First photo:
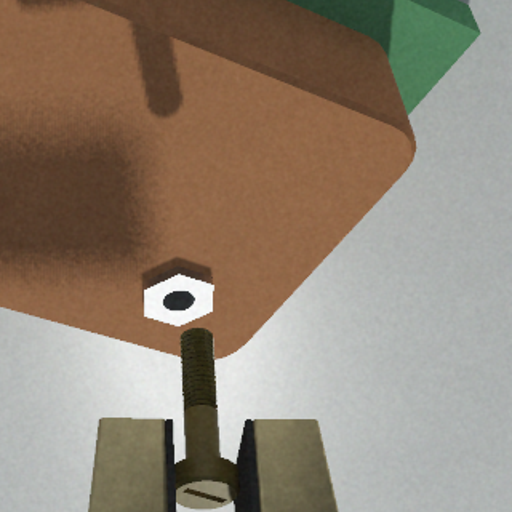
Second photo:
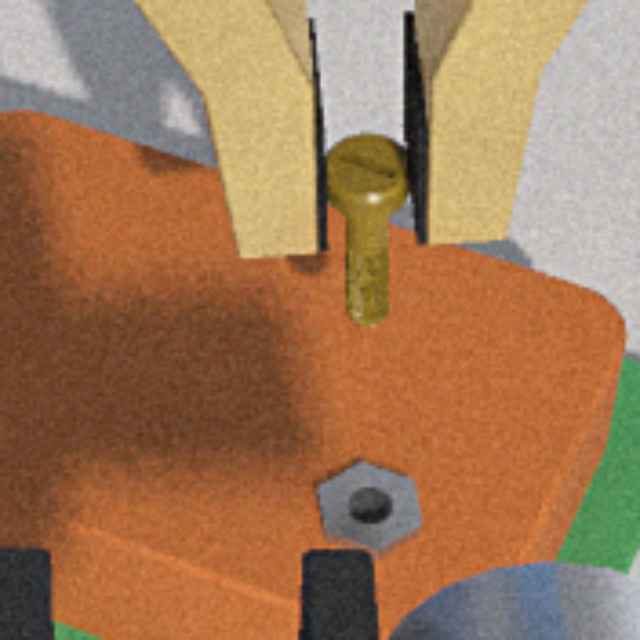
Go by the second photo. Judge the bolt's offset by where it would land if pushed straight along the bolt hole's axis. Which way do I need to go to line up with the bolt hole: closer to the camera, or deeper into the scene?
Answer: Closer to the camera.
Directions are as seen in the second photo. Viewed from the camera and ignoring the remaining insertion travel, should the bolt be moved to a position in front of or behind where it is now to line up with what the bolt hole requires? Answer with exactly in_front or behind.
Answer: in_front
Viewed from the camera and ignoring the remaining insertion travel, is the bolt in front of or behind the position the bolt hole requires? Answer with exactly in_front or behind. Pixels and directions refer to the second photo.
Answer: behind
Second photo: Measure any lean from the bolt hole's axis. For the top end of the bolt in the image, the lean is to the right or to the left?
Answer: left
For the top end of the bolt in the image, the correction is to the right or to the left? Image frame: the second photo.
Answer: right
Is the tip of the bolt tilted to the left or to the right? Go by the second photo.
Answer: The tip is tilted to the right.
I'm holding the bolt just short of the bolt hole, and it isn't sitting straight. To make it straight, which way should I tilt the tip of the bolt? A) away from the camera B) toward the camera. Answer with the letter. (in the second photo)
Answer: B
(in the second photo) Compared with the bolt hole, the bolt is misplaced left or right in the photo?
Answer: Left
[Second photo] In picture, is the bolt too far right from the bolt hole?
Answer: No
